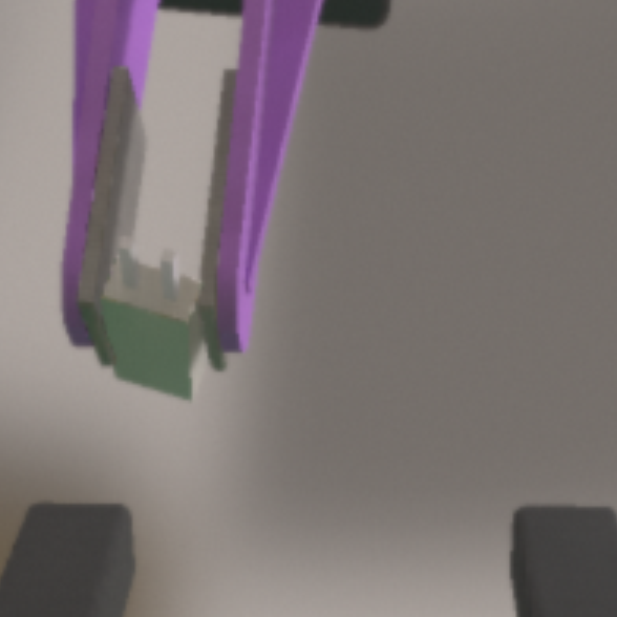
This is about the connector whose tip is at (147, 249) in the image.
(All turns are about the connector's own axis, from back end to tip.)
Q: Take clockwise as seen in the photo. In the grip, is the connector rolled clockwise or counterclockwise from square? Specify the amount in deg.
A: 13° clockwise

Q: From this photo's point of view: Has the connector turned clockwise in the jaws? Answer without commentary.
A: Yes

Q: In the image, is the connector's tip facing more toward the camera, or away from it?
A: Toward
